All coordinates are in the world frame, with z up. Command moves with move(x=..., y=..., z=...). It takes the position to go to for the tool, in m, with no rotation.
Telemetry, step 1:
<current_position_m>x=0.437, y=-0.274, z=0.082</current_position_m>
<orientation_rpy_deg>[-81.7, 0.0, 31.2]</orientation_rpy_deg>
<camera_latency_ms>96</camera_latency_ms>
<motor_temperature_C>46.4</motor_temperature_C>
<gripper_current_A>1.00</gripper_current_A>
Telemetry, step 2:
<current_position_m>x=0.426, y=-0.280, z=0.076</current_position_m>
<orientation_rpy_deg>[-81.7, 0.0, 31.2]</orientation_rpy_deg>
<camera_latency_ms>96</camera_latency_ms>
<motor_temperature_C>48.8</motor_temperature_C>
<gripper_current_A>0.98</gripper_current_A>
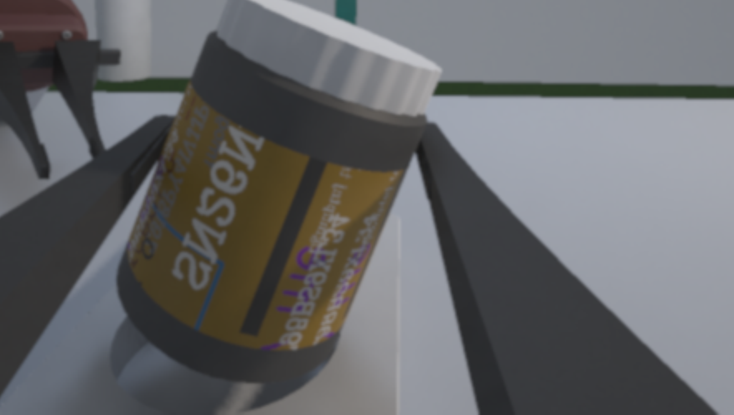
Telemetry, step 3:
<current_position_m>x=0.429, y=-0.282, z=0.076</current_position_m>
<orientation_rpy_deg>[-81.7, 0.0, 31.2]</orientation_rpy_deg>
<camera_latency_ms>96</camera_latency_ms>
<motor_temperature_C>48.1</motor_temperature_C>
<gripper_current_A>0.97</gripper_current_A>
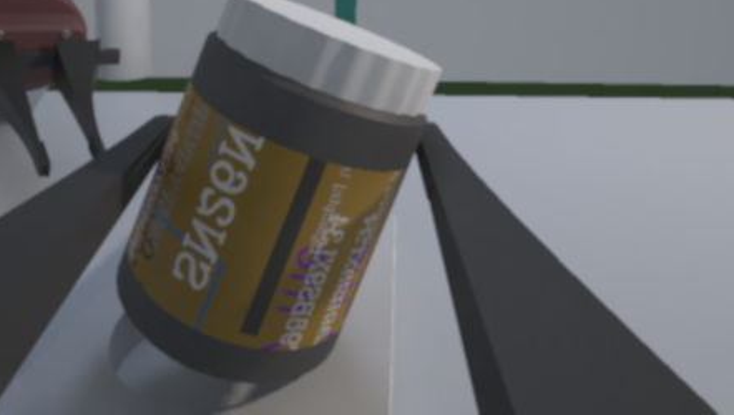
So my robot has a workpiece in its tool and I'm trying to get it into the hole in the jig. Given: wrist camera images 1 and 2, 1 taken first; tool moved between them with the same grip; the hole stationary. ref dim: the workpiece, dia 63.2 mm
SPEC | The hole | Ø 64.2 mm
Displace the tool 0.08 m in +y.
move(x=0.429, y=-0.202, z=0.076)
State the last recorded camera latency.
96 ms
